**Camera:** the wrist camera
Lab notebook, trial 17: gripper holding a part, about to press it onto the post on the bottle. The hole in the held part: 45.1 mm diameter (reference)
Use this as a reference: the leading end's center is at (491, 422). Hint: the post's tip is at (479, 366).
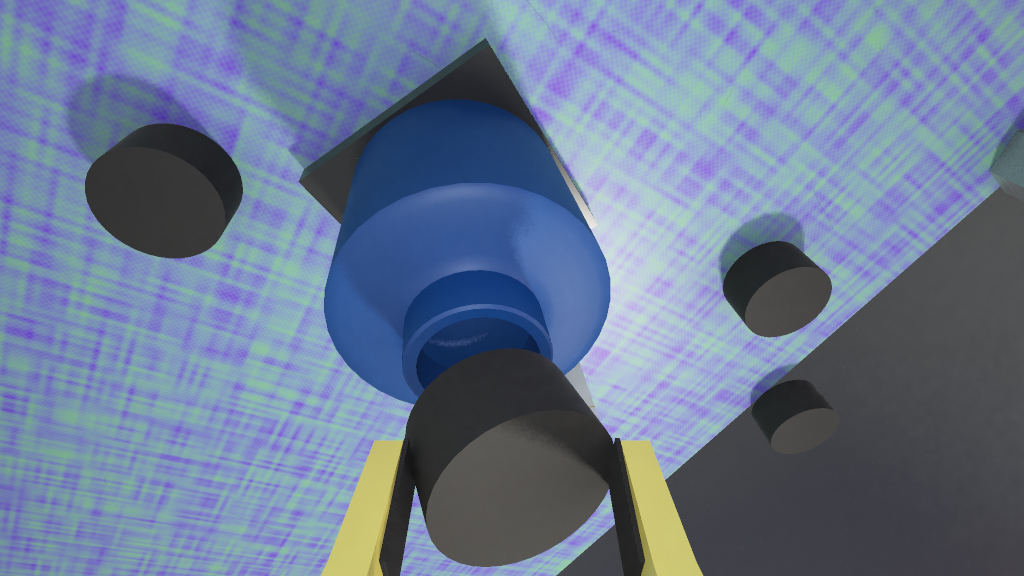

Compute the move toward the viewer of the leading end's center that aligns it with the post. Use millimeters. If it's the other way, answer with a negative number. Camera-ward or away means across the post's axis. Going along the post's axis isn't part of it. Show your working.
Leading end at (491, 422), post at (479, 366)
Gap along the axis ≈ 14.9 mm
Pushed straight on, it lands at (486, 382)
Its miss has a component of 17.7 px away from the viewer
Scale that way ≈ 2.4 px/mm
Offset = 17.7 / 2.4 = 7.4 mm
Answer: 7.4
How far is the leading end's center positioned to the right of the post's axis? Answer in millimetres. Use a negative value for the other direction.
1.3
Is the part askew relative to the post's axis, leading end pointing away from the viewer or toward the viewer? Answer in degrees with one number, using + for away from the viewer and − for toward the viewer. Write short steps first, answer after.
If it were straight, the part would be seen about 51° from end-on
It's seen about 44° from end-on
Its back end leans 51 - 44 = 7° toward the viewer, so its leading end points away from the viewer
Answer: 7
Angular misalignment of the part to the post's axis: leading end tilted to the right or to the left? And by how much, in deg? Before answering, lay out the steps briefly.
Leading end at (491, 422)
20 mm back along its center line: (517, 474)
If it were straight, that would be at (500, 486)
The difference has a component of 18.4 px to the right
At about 4.08 px/mm, that's 18.4 / 4.08 = 4.5 mm
Its back end leans asin(4.5 / 20) = 13° that way, so its leading end points to the left
Answer: Left, 13°
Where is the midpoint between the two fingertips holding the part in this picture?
(511, 459)
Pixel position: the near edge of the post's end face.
(471, 309)
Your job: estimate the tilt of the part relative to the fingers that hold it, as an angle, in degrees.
22°
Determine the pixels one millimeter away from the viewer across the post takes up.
2.5
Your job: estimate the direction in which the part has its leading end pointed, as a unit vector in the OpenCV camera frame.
[-0.35, -0.43, 0.83]
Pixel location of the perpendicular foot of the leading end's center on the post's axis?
(484, 405)
